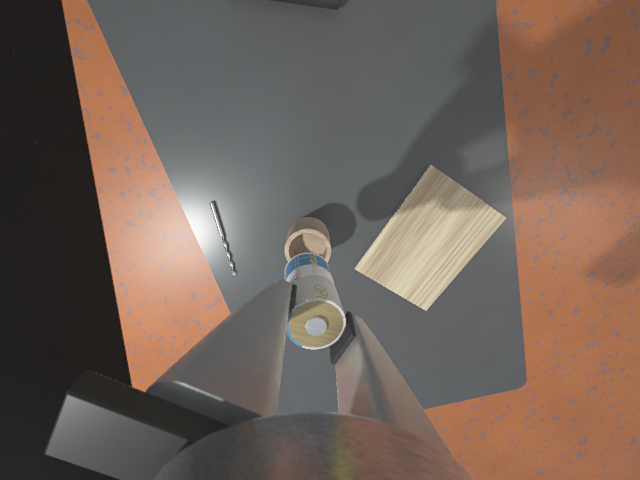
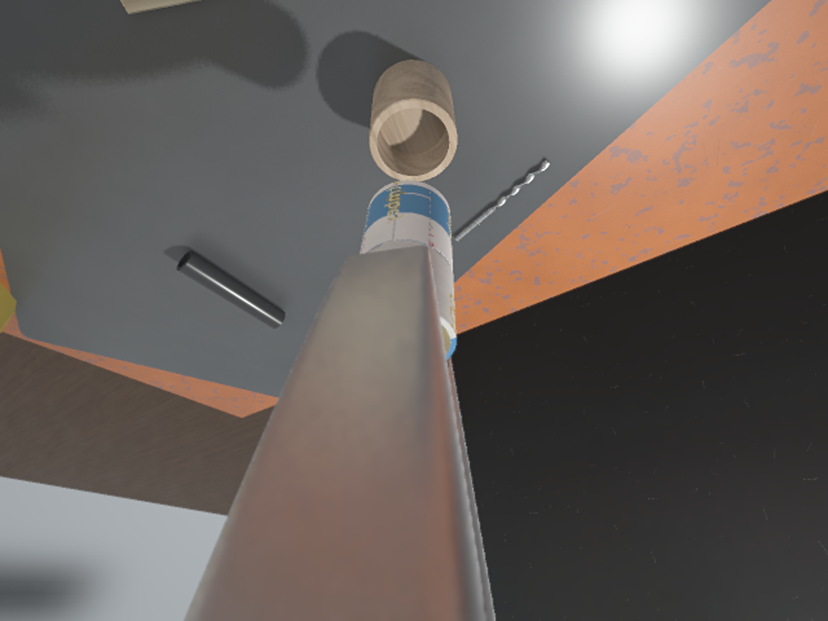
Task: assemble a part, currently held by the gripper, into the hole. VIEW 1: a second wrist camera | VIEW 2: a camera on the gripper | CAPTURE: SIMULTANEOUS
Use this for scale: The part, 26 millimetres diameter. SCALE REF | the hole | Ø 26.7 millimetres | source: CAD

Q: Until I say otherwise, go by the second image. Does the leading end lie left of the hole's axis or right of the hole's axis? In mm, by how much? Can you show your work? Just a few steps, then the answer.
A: Leading end at [408, 217], hole at [413, 144]
Gap along the axis ≈ 39.4 mm
Pushed straight in, it lands at [408, 147]
Its miss has a component of 4.6 px left
Scale that way ≈ 2.7 px/mm
Offset = 4.6 / 2.7 = 1.7 mm
Answer: left, 1.7 mm
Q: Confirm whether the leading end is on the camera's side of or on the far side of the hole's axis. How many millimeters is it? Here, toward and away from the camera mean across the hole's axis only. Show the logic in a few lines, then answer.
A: The second image: leading end at [408, 217], hole at [413, 144]
The first image: leading end at [307, 272], hole at [307, 251]
Let g be the gap along the axis, d the offset away from the second image's camera, and s the offset to the right in the second image
s ≈ -1.7 mm
In the second image it looks 20.9 mm out along the axis: 0.51 g + 0.86 d + 0.01 s = 20.9
In the first image it looks 12.4 mm out along the axis: 0.36 g - 0.55 d + 0.75 s = 12.4
Solving: g = 39.4 mm, d = 0.9 mm
Answer: far side, 0.9 mm
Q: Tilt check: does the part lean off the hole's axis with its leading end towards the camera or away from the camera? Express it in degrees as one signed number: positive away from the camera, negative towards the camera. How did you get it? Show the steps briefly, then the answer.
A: If it were straight, the part would be seen about 40° from end-on
It's seen about 35° from end-on
Its rear end leans 40 - 35 = 5° towards the camera, so its leading end points away from the camera
Answer: +5
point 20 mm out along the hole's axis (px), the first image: [307, 262]
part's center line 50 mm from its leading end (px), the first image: [316, 325]
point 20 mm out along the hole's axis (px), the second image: [413, 177]
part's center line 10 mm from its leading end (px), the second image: [407, 237]
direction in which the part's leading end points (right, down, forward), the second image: [0.05, -0.75, 0.66]
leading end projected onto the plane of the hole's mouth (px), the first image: [308, 248]
